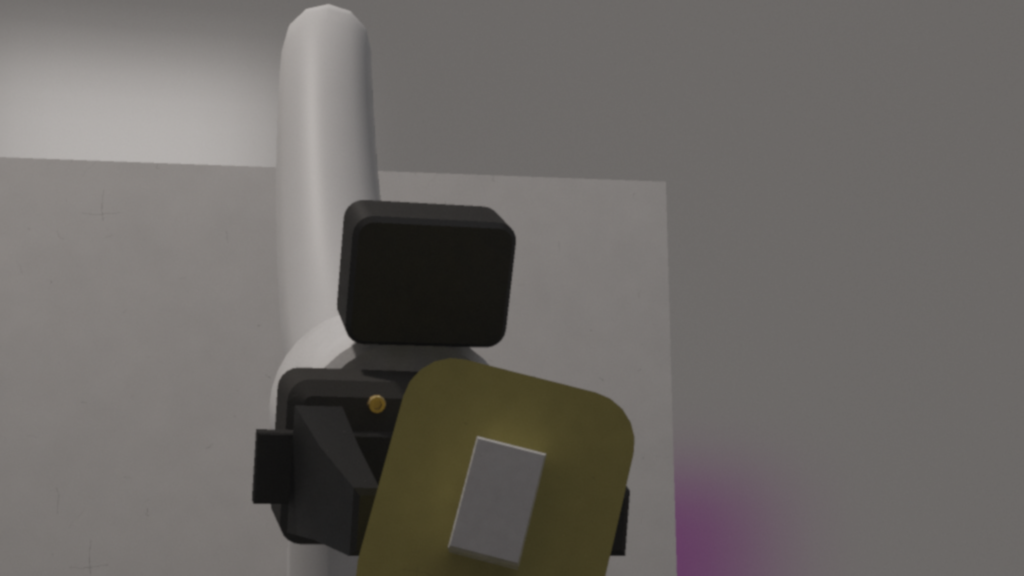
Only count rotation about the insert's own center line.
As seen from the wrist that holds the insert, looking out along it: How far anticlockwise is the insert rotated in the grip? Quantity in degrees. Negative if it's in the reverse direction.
+15
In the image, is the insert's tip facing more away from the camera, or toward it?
toward
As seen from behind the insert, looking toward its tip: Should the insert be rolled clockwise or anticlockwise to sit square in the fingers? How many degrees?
clockwise, 15 degrees
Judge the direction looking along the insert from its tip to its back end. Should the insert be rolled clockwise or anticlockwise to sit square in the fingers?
anticlockwise
